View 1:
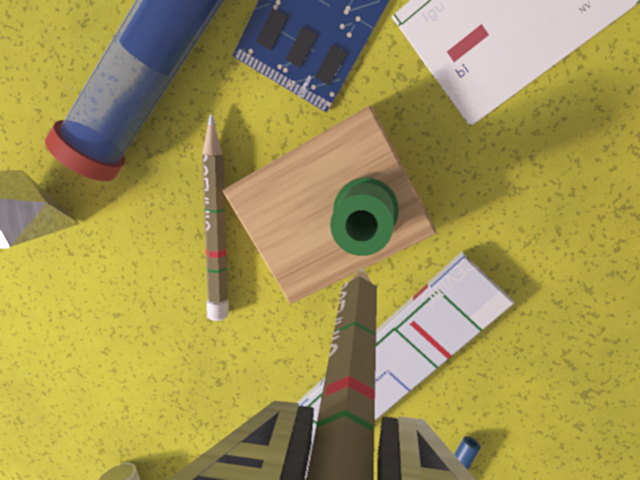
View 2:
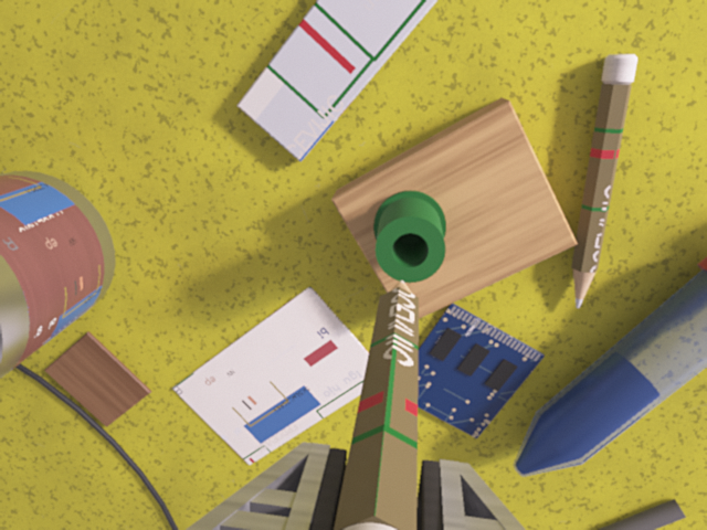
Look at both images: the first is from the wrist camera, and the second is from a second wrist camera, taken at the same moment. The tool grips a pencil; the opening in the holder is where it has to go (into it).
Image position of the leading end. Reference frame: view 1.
(362, 270)
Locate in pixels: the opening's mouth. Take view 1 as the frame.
(361, 225)
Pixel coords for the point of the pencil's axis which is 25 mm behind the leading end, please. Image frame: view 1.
(358, 309)
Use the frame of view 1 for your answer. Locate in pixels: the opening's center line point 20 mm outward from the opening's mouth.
(357, 241)
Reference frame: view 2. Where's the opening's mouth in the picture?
(410, 250)
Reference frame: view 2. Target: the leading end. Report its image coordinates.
(401, 282)
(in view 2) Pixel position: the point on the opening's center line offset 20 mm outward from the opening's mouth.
(410, 273)
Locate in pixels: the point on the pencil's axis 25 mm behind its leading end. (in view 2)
(397, 322)
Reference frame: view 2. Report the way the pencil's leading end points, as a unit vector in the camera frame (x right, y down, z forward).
[0.12, -0.31, 0.94]
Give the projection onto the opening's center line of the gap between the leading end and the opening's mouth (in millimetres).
37
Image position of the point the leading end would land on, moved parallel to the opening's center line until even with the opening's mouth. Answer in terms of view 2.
(402, 238)
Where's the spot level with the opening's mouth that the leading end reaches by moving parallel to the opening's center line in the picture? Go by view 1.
(368, 236)
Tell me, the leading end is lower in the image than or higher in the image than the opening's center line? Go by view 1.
Lower
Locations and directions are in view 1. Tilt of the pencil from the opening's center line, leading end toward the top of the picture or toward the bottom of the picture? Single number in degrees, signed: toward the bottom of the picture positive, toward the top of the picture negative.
-2
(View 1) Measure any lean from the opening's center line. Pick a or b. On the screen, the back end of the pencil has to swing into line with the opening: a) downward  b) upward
b
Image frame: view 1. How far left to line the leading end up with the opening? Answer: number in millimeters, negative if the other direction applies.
3
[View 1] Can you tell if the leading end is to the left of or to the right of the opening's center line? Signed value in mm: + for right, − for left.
3
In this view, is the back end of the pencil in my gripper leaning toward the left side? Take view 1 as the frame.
No
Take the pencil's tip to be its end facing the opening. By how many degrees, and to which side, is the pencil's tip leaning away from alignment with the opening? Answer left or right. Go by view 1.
2 degrees, left
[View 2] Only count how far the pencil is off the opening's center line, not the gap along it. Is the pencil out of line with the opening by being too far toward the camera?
Yes
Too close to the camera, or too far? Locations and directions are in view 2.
Too close.
